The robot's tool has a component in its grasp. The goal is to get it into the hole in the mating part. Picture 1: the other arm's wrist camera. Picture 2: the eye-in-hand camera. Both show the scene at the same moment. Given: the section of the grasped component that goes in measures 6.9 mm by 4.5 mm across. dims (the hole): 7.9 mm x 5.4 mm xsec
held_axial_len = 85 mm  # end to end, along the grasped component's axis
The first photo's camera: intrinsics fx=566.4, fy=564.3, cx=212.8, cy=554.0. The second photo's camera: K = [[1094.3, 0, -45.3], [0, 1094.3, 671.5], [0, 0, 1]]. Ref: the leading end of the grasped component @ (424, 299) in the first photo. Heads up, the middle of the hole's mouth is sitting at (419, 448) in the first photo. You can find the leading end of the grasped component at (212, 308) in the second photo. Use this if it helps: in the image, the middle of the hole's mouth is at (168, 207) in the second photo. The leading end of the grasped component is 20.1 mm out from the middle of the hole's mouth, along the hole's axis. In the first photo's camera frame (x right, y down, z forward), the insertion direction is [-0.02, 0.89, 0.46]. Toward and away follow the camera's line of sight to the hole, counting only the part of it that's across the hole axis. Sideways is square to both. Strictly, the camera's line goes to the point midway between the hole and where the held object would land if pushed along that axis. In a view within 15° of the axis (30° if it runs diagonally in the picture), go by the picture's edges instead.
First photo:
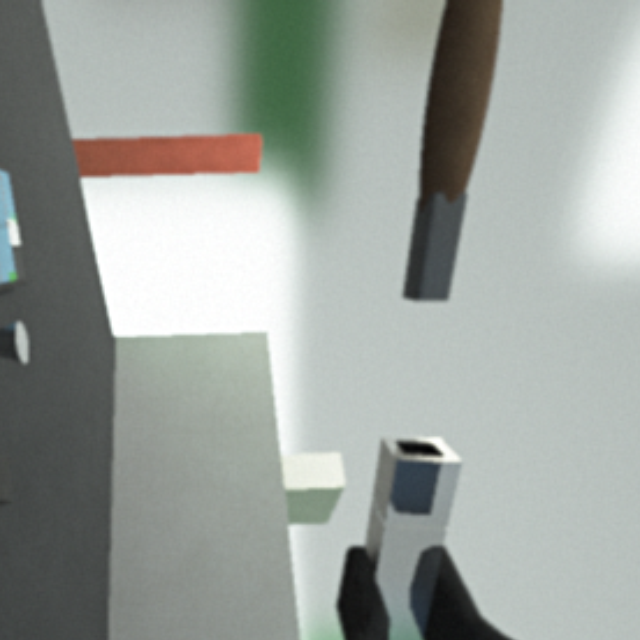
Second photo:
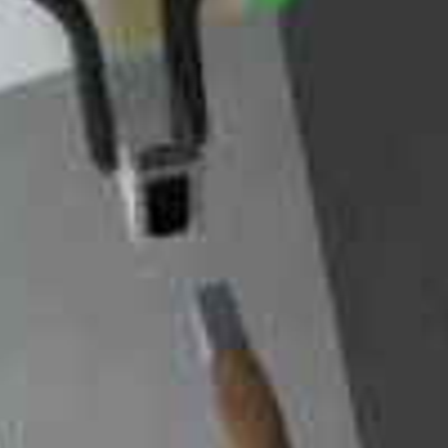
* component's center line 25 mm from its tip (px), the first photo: (462, 64)
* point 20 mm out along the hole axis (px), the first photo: (446, 302)
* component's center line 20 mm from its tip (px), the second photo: (246, 408)
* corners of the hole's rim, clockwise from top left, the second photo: (147, 183), (189, 175), (189, 230), (149, 237)
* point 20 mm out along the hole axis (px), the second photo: (193, 293)
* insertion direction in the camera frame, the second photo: [-0.03, -0.79, 0.61]
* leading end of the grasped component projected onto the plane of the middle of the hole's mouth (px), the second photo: (186, 221)
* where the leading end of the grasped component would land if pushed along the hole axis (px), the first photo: (399, 443)

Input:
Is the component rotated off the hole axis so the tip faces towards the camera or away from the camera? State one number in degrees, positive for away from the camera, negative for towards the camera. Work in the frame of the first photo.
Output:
+1

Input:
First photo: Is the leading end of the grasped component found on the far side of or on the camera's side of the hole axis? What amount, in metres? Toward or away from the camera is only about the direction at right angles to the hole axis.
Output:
far side, 0.0018 m

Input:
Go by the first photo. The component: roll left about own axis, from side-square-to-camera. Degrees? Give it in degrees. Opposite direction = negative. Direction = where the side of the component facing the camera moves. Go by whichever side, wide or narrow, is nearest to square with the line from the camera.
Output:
-21

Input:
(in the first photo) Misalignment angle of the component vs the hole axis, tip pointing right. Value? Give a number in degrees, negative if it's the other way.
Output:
0

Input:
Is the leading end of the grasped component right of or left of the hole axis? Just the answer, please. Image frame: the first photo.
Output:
left

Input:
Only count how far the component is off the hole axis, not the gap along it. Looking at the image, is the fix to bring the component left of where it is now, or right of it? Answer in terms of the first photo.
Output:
The fix is to bring it right.
